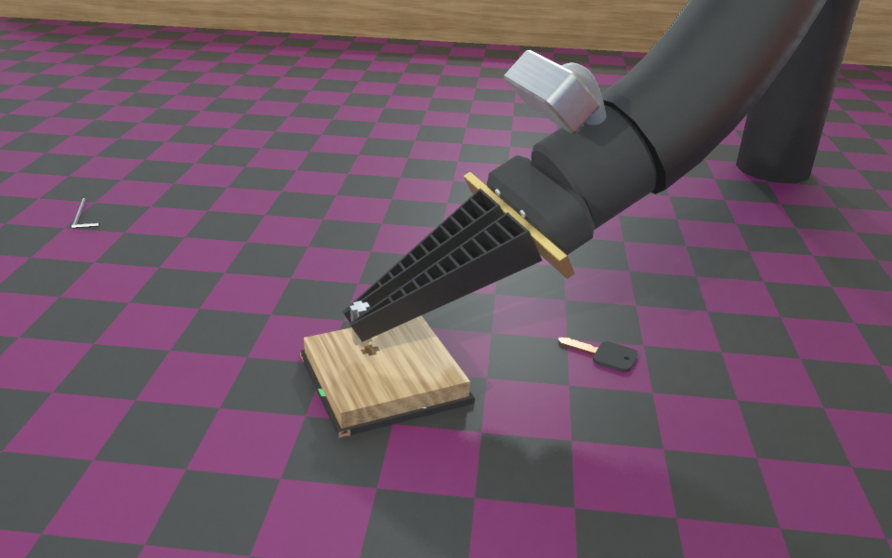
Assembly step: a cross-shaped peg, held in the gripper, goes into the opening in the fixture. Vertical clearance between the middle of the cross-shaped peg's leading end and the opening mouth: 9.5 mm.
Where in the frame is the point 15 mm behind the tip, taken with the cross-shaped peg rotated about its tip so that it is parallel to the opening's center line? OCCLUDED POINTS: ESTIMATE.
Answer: (361, 321)
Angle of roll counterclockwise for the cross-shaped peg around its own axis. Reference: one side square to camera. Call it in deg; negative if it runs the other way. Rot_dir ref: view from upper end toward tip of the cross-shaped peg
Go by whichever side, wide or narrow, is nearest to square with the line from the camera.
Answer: 16
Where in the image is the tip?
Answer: (362, 341)
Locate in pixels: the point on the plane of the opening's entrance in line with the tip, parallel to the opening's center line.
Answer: (362, 353)
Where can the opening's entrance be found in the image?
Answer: (370, 350)
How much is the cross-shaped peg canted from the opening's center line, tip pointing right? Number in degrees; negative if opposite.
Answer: 2
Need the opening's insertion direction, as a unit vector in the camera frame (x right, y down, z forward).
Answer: [-0.03, 0.87, 0.50]
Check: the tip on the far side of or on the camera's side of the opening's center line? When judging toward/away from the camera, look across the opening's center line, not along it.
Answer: Camera's side
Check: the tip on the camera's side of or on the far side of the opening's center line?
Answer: Camera's side
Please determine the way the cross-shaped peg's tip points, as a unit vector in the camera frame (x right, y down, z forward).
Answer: [0.01, 0.86, 0.52]
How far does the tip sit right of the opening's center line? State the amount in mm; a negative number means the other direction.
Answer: -5.0
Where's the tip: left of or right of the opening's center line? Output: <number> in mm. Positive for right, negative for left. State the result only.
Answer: -5.0
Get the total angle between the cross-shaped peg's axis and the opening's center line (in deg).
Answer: 2
